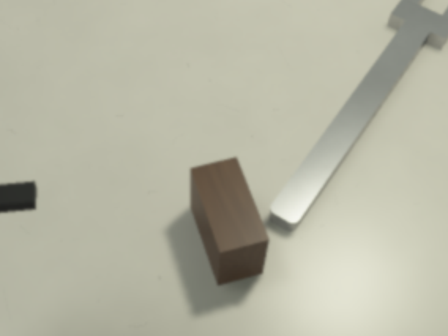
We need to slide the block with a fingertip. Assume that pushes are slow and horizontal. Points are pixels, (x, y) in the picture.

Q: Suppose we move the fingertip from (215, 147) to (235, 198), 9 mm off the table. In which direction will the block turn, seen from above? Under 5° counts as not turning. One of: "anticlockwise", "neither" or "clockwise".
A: clockwise
